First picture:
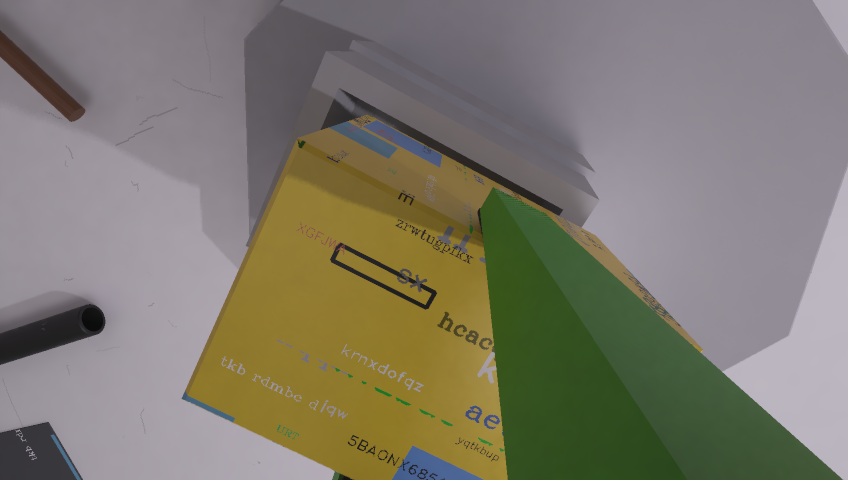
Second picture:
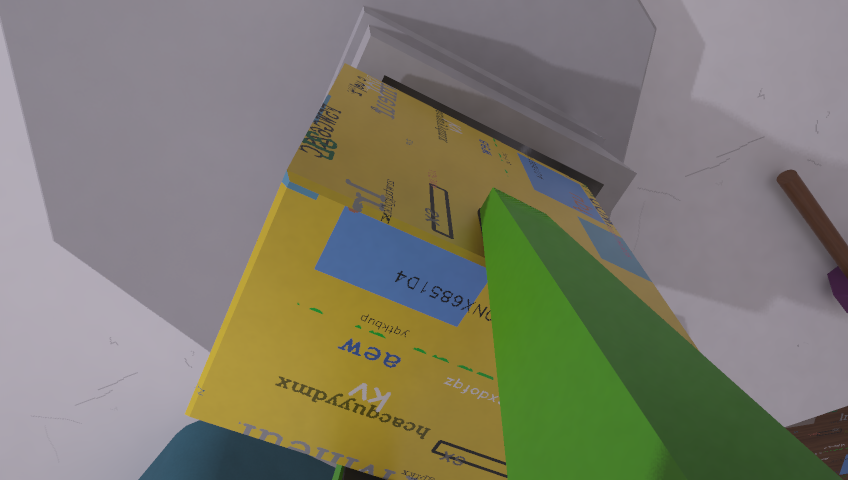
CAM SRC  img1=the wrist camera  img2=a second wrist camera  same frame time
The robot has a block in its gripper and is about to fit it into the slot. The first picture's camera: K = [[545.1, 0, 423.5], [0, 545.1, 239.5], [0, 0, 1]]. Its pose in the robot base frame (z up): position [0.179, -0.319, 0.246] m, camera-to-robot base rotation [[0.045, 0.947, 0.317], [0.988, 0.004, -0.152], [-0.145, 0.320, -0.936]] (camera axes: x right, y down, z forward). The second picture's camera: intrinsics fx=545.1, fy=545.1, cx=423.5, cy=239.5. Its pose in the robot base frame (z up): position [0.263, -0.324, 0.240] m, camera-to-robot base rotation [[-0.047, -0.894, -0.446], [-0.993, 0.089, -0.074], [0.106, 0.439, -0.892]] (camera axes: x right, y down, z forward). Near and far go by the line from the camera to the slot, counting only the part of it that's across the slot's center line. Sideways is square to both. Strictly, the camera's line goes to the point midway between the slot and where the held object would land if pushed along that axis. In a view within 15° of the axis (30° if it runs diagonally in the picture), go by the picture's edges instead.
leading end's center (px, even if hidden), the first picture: (441, 252)
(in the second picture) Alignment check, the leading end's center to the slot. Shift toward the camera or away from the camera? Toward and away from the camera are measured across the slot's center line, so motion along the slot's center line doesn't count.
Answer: away
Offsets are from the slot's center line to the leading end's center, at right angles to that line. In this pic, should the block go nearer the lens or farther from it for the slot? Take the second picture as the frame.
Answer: Farther
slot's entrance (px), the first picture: (411, 224)
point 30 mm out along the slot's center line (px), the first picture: (382, 275)
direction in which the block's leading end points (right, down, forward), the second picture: [-0.01, -0.49, 0.87]
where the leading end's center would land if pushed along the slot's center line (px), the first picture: (444, 243)
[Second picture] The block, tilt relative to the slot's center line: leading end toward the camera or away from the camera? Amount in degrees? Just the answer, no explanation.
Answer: toward, 1°
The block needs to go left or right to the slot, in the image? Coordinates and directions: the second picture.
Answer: Right
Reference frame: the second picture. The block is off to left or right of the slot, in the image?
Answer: Left
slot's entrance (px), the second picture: (458, 210)
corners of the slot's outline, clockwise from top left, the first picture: (338, 87), (563, 209), (475, 345), (273, 237)
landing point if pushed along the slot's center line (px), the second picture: (424, 194)
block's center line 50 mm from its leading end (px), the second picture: (435, 372)
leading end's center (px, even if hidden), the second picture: (427, 205)
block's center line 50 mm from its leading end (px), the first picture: (431, 366)
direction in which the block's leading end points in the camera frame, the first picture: [0.05, -0.27, 0.96]
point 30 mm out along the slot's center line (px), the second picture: (486, 278)
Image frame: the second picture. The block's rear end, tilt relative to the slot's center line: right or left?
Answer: left
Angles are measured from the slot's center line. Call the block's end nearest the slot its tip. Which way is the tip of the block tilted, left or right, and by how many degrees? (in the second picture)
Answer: Right, 6 degrees
